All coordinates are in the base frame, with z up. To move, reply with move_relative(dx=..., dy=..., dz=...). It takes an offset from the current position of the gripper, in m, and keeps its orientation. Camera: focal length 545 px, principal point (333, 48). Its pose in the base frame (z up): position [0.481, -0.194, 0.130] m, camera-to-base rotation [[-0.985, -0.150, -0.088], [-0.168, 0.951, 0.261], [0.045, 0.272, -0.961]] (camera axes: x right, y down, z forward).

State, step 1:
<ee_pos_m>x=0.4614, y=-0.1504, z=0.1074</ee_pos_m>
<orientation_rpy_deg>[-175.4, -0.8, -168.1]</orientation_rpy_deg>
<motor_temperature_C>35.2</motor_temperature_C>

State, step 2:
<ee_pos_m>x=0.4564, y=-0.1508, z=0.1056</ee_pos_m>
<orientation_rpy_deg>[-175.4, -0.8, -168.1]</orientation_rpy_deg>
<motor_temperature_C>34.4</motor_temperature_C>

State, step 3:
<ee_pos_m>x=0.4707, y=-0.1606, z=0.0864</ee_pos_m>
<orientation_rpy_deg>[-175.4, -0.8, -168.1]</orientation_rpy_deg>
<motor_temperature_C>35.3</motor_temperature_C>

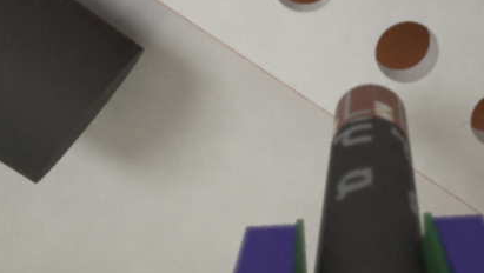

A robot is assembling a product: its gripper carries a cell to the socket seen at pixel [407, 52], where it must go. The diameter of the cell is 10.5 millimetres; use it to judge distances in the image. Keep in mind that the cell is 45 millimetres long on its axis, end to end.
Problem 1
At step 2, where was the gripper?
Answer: x=0.4564, y=-0.1508, z=0.1056
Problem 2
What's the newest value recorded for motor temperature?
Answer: 35.3 C
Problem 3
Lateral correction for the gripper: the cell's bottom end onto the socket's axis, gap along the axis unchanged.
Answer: move_relative(dx=-0.0078, dy=-0.0055, dz=0.0000)
